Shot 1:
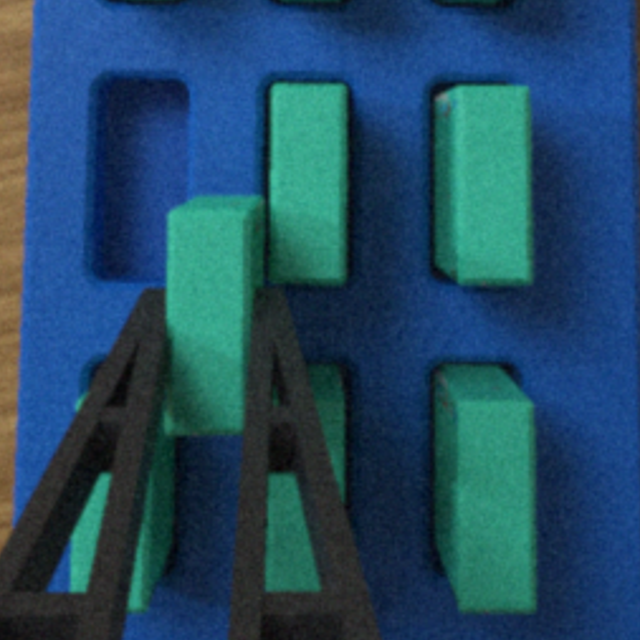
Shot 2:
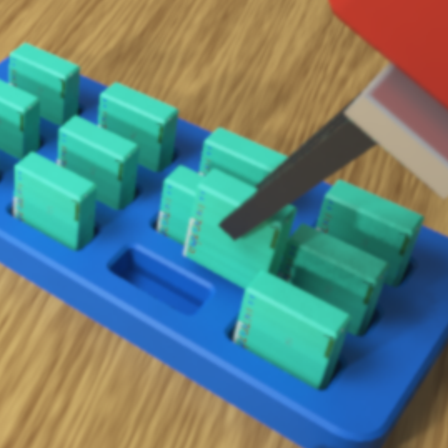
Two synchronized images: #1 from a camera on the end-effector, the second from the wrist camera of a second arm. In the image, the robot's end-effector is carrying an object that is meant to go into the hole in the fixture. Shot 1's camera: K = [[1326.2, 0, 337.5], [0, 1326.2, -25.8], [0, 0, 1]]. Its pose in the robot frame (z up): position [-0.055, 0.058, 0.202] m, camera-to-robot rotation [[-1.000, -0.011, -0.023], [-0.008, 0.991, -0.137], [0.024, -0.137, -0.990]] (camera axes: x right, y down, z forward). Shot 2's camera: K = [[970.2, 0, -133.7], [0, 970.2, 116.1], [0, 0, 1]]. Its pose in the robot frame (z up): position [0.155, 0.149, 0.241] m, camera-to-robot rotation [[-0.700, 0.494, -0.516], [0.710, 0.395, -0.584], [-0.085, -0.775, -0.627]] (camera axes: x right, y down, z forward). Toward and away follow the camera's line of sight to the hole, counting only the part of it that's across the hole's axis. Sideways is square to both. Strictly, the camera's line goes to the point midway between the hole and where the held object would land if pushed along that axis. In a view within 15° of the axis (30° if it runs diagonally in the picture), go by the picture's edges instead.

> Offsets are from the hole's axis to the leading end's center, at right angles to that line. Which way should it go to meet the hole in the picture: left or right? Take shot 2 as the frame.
Left
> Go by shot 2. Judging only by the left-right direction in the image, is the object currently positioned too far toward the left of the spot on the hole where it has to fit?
No
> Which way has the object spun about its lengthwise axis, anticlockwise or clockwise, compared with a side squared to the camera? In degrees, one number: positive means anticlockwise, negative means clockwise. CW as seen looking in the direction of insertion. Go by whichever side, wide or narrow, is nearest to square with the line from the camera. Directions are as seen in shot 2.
-19
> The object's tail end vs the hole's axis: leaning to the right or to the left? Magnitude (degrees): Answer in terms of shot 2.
Right, 1°
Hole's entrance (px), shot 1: (140, 179)
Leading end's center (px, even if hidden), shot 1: (228, 288)
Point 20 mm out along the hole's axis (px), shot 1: (120, 181)
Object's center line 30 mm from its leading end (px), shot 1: (208, 322)
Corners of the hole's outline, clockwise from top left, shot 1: (96, 76), (189, 77), (184, 283), (89, 283)
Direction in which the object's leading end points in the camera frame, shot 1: [0.00, 0.11, 0.99]
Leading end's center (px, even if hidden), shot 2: (228, 267)
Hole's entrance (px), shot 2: (159, 277)
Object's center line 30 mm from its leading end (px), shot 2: (246, 196)
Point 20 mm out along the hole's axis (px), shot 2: (167, 231)
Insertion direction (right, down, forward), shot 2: [0.08, 0.77, 0.63]
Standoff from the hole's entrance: 4 mm
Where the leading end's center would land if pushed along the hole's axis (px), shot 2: (226, 276)
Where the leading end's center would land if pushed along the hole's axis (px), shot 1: (230, 285)
